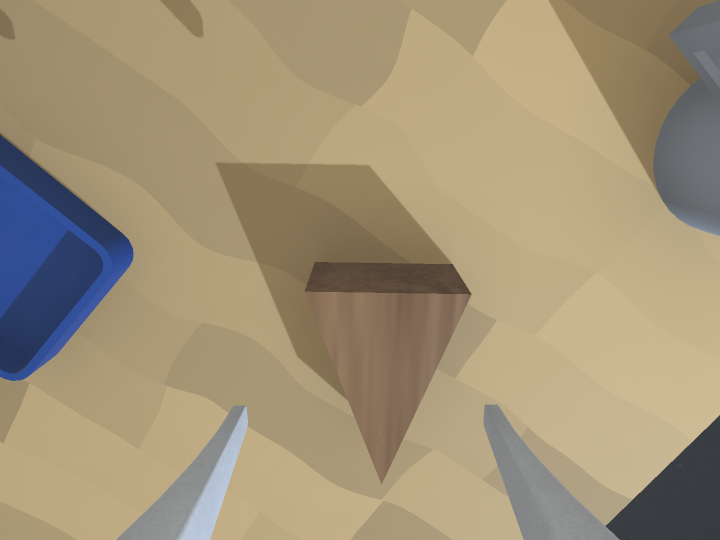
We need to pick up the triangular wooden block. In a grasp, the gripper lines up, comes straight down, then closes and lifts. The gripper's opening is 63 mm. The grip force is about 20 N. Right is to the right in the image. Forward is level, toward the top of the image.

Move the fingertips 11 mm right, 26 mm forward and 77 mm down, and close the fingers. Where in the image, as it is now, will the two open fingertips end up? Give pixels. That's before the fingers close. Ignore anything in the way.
(313, 248) and (468, 246)

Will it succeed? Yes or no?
No

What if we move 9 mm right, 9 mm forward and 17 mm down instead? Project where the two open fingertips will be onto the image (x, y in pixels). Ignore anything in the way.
(288, 354) and (501, 353)

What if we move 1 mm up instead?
(246, 416) and (484, 415)

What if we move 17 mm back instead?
(251, 466) and (479, 465)

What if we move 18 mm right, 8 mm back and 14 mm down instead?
(318, 409) and (529, 409)

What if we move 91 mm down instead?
(294, 296) and (434, 295)

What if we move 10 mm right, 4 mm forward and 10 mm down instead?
(290, 382) and (511, 381)
